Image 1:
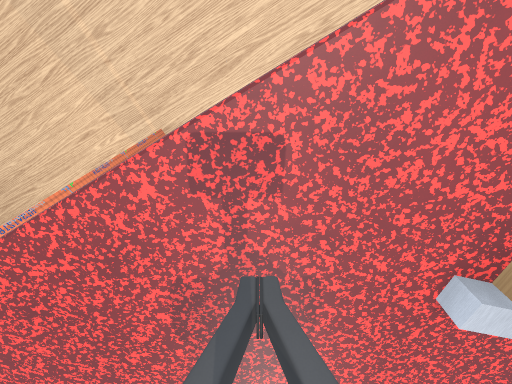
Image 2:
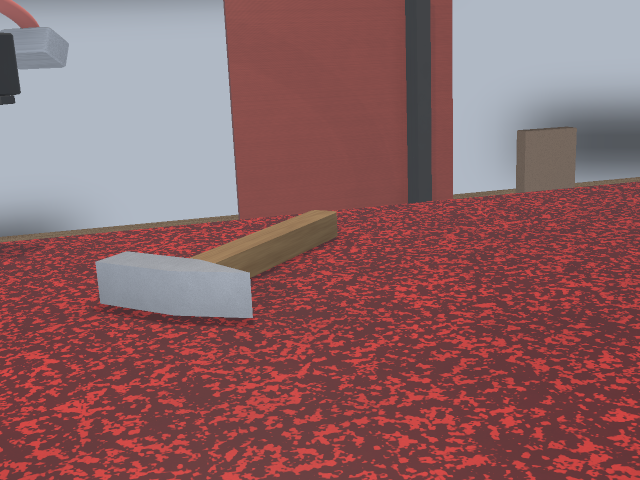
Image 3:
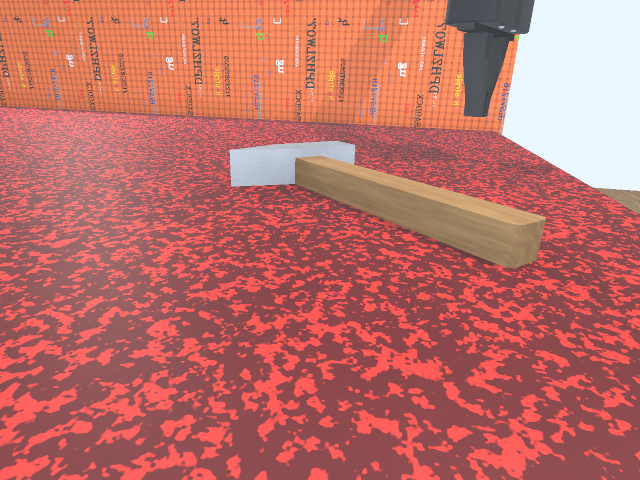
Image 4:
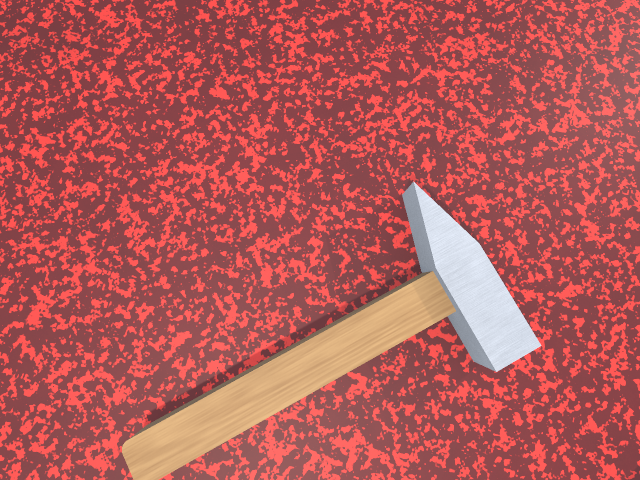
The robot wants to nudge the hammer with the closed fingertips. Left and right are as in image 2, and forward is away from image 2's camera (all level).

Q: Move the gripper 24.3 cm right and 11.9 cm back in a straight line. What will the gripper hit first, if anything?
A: Nothing
